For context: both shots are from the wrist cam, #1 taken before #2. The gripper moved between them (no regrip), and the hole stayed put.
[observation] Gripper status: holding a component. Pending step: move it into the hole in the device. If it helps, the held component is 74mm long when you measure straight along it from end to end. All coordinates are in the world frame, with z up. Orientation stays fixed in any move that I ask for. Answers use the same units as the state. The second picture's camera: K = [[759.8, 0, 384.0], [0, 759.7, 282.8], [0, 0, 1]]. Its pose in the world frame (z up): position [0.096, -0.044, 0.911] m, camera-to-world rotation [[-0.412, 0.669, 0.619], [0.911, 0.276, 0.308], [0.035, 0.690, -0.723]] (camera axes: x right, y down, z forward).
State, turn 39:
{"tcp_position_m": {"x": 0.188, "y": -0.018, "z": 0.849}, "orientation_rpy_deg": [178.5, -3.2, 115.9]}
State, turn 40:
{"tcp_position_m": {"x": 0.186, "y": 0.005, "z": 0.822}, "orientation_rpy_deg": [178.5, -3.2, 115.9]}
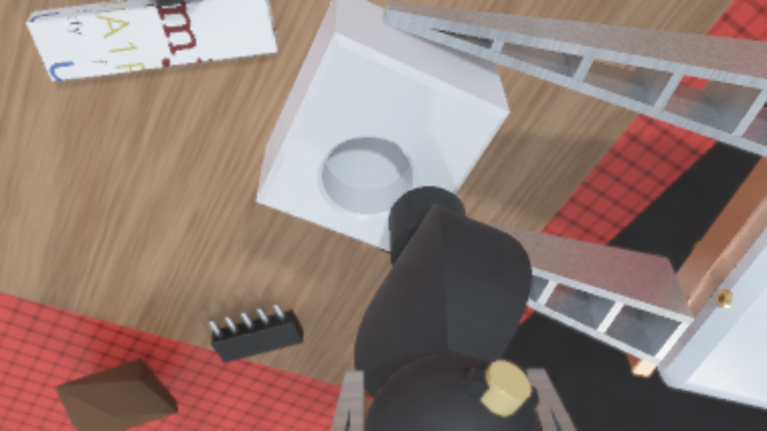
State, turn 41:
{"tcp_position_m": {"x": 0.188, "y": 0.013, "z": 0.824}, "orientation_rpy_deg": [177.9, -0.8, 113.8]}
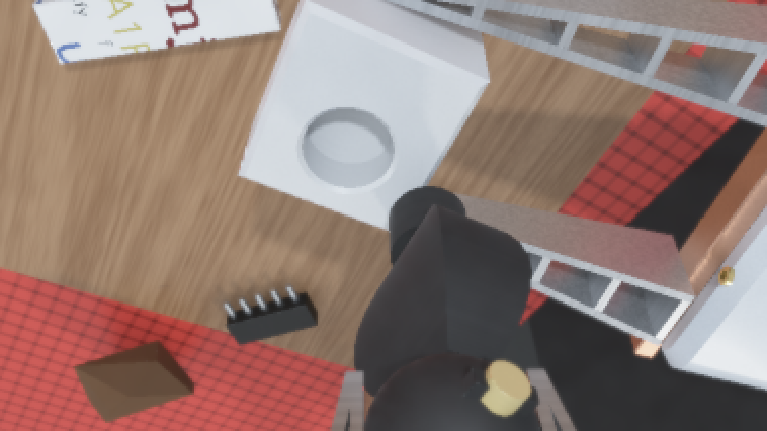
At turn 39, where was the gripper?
{"x": 0.188, "y": -0.018, "z": 0.849}
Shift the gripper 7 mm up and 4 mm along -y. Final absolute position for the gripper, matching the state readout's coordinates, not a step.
{"x": 0.188, "y": 0.009, "z": 0.831}
